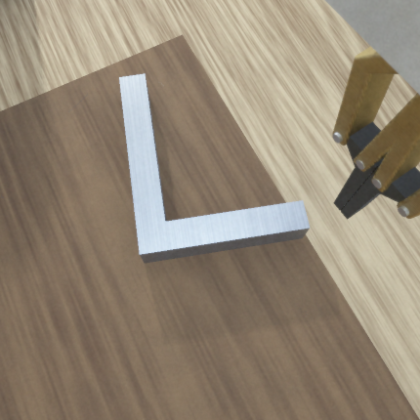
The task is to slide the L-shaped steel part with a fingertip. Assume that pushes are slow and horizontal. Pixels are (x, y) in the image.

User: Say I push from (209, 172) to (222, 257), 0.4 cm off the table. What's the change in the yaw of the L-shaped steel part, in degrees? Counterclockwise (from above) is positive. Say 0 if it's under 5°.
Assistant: -11
